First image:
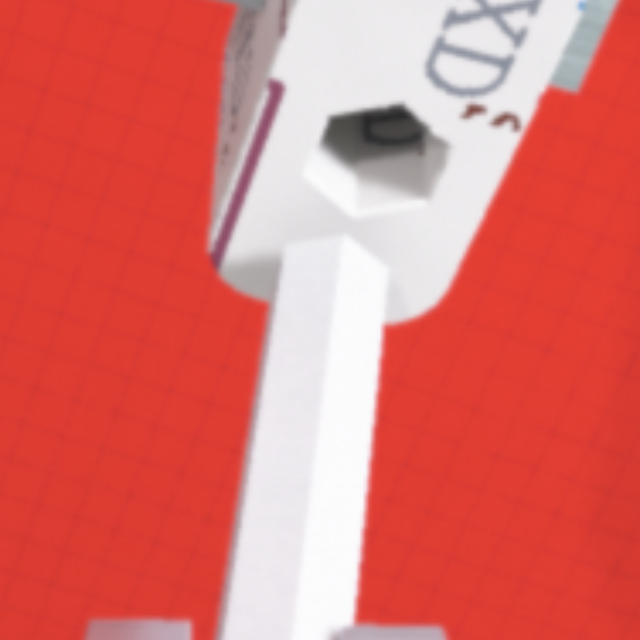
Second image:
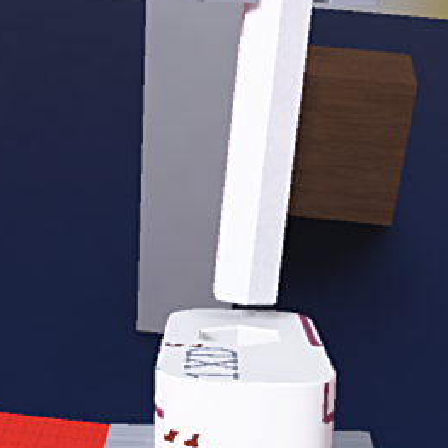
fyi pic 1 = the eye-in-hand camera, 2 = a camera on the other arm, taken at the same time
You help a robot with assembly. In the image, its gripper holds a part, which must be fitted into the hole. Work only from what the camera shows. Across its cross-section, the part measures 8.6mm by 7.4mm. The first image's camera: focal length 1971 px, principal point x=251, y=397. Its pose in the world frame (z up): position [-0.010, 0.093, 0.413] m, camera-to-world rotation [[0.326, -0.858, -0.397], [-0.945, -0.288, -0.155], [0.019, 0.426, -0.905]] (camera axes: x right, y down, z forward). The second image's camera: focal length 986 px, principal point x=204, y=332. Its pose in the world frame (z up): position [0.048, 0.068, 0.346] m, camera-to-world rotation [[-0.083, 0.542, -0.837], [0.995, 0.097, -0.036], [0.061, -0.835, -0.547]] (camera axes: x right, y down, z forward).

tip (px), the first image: x=329, y=275
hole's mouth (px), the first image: x=377, y=161
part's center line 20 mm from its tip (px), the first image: x=303, y=478
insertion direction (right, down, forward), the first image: [0.04, -0.72, 0.70]
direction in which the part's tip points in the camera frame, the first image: [0.11, -0.70, 0.71]
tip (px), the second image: x=243, y=299
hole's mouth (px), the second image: x=239, y=335
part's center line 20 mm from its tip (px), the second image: x=262, y=135
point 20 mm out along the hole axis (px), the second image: x=245, y=159
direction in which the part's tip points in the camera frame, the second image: [-0.10, 0.97, 0.22]
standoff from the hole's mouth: 3 mm
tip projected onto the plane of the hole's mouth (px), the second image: x=243, y=319
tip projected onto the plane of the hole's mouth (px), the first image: x=330, y=251

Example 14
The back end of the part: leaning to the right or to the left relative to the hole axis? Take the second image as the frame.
right

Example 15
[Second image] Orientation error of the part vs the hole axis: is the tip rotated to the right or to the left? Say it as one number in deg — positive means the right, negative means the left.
-4

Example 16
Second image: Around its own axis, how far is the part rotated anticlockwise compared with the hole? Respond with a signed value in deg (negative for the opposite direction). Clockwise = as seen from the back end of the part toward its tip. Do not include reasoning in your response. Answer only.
3

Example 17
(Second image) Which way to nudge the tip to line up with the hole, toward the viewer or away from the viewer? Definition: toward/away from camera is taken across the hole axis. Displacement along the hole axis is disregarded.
toward

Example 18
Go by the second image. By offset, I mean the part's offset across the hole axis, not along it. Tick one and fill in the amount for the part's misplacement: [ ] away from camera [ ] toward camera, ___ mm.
Away from camera, 9 mm
